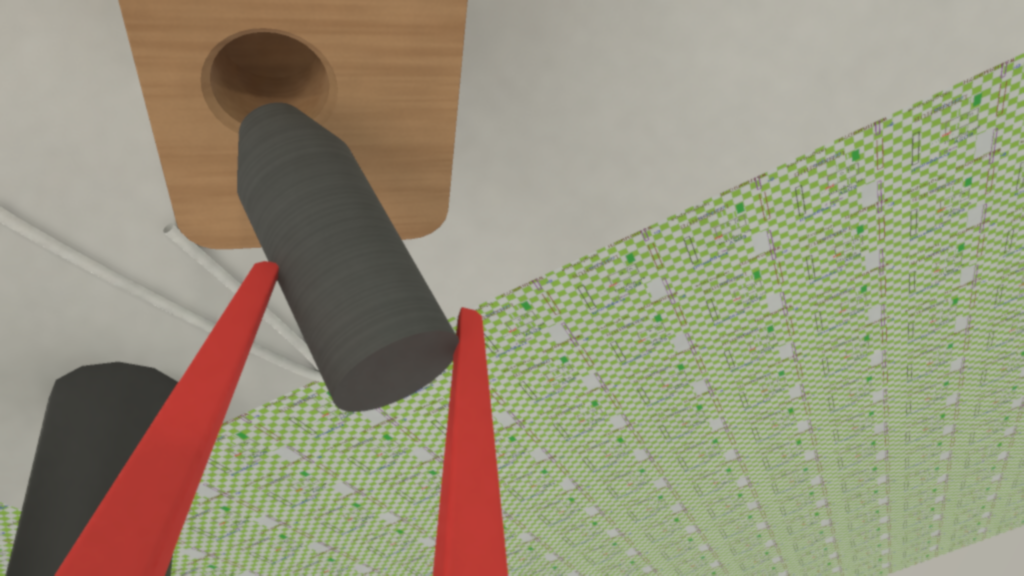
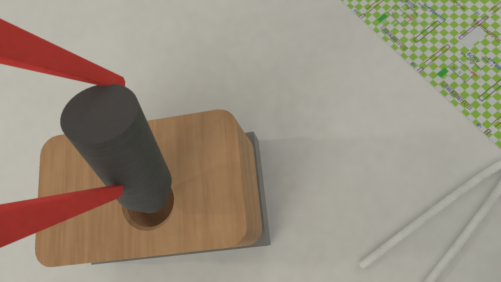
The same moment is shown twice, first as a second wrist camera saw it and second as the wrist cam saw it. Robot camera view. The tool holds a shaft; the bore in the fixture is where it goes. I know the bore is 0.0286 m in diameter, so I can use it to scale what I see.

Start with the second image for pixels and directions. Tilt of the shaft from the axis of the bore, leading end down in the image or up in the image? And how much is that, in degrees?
down, 20°

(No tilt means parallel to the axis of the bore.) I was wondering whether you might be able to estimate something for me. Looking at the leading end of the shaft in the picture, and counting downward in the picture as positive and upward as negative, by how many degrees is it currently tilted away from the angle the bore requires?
+20°

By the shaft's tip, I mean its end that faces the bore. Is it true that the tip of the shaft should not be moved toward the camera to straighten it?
No

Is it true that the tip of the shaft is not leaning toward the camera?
Yes

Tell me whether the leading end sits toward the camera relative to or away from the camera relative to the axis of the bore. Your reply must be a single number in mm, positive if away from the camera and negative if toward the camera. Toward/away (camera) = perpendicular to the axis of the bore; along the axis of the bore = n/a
-5.7

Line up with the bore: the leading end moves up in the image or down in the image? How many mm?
down, 1.5 mm

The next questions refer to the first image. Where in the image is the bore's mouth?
x=271, y=89

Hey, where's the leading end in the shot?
x=271, y=128

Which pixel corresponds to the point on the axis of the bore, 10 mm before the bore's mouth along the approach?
x=271, y=111

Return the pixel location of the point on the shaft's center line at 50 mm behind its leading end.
x=351, y=281

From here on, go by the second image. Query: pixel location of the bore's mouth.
x=148, y=200

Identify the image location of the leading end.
x=152, y=198

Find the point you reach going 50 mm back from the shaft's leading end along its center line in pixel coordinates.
x=121, y=148

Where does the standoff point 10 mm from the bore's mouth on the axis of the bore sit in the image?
x=140, y=199

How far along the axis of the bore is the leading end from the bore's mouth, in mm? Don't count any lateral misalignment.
8.3 mm

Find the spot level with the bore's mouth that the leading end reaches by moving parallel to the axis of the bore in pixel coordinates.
x=158, y=200

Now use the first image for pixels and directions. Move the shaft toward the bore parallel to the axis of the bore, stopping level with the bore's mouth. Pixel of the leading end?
x=271, y=109
